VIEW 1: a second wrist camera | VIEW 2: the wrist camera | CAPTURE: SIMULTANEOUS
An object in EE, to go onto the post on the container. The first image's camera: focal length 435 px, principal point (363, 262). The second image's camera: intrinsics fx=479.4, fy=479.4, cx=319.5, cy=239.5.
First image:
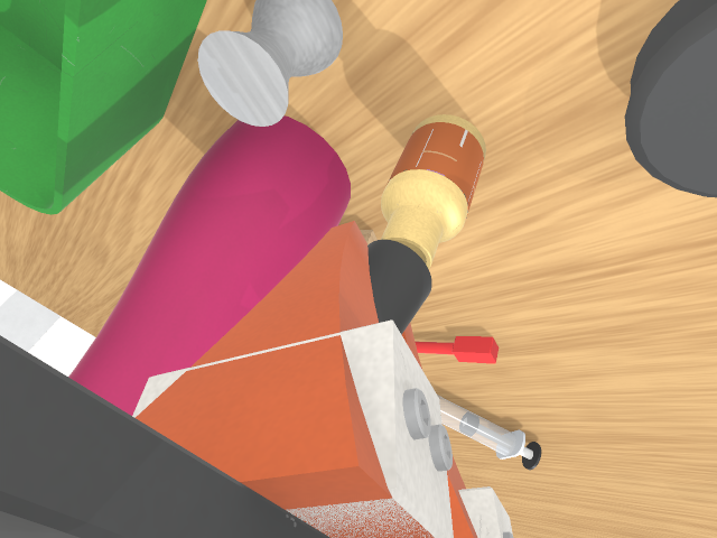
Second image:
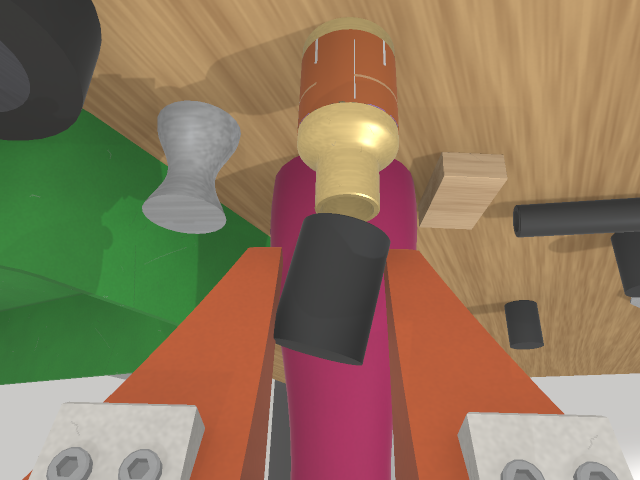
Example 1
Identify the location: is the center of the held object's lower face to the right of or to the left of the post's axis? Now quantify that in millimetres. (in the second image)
left, 0.1 mm
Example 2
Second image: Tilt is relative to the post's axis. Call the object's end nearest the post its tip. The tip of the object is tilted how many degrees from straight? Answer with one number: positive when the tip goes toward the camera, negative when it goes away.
+6°
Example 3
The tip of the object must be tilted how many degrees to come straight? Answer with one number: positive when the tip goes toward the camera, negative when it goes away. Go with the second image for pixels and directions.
-6°
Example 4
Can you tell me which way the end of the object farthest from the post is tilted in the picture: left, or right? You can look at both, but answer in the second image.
Left
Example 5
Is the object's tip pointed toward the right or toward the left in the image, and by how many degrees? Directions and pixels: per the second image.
Toward the right, 13°
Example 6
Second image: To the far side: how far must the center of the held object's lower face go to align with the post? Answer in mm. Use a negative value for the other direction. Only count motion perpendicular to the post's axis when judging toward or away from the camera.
-0.3
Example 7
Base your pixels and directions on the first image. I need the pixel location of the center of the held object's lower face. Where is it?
(396, 272)
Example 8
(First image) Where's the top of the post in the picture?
(403, 256)
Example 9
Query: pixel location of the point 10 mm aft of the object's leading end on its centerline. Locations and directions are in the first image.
(375, 298)
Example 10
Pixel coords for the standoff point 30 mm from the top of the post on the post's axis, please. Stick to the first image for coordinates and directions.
(360, 365)
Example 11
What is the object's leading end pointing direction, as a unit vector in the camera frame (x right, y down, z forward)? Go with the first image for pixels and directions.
[0.52, -0.56, 0.64]
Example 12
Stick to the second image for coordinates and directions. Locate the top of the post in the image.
(347, 210)
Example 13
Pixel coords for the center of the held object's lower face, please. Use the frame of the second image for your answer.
(346, 232)
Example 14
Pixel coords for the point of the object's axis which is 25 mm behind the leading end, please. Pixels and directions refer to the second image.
(315, 351)
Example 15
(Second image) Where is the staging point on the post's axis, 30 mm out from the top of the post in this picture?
(346, 353)
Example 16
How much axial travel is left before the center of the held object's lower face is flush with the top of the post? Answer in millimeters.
5.0 mm
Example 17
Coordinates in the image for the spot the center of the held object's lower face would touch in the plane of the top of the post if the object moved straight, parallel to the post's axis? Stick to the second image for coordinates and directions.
(346, 210)
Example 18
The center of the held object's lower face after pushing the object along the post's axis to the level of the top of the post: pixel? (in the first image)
(402, 256)
